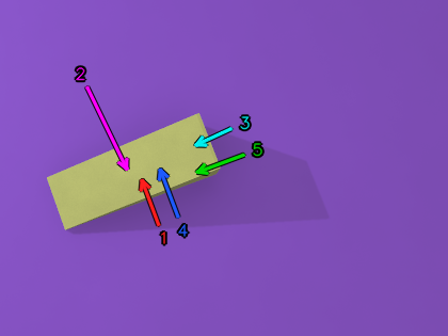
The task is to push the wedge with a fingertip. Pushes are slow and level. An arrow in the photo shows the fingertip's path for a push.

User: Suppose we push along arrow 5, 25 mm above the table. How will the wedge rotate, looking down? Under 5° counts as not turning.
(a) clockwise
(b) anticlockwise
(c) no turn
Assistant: a
